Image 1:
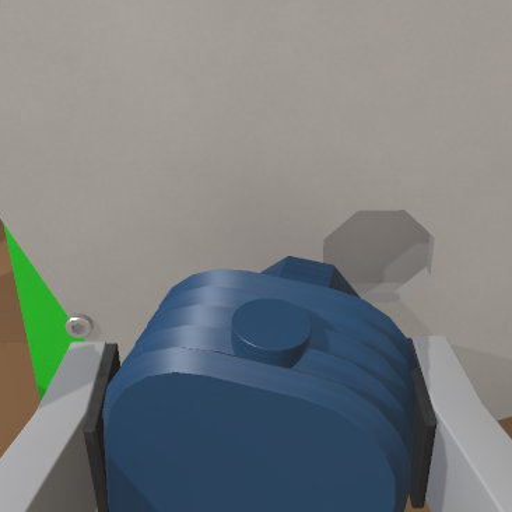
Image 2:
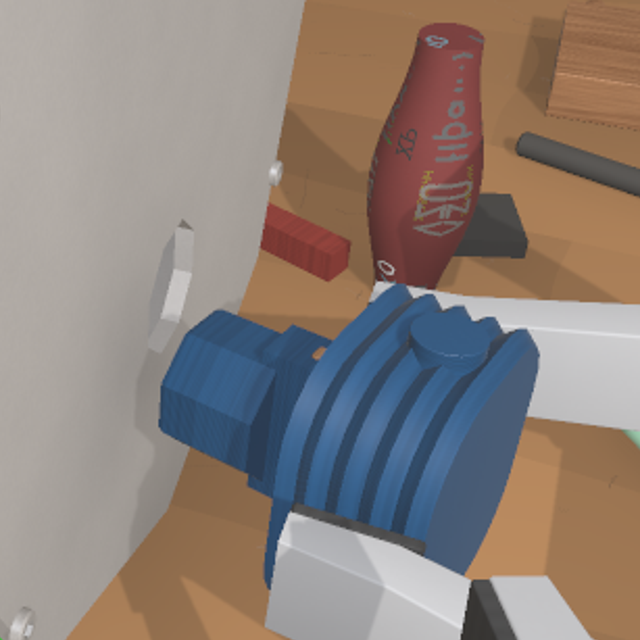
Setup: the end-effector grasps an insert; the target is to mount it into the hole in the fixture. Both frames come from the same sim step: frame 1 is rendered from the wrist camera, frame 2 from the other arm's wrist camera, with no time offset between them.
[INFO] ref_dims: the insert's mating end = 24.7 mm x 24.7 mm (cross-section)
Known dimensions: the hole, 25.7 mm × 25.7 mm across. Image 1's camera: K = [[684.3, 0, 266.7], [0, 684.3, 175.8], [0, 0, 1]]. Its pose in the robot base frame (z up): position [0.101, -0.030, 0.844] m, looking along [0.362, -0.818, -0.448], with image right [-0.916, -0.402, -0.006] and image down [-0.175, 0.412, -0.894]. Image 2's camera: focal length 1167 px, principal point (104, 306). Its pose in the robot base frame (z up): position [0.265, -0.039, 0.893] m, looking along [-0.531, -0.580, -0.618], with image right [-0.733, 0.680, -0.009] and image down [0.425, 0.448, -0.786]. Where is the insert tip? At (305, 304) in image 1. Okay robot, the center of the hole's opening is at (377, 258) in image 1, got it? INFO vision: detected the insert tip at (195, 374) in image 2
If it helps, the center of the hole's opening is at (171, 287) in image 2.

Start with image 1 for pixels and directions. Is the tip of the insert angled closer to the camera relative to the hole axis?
No
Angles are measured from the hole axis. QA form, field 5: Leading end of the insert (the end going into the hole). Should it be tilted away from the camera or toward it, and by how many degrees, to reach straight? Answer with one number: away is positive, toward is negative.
-4.6°
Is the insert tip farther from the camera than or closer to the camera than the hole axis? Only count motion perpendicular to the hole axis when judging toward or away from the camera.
Farther
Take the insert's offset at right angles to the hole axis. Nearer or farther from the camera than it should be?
farther
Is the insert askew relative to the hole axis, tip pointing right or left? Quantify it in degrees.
13.9 deg right
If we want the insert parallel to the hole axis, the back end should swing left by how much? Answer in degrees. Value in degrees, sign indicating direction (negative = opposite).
-13.9
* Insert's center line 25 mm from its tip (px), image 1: (281, 380)
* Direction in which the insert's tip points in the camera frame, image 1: [0.23, -0.41, 0.88]
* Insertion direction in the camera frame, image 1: [-0.02, -0.45, 0.89]
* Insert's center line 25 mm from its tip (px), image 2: (316, 428)
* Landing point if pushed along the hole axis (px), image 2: (139, 359)
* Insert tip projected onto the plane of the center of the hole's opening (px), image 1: (302, 275)
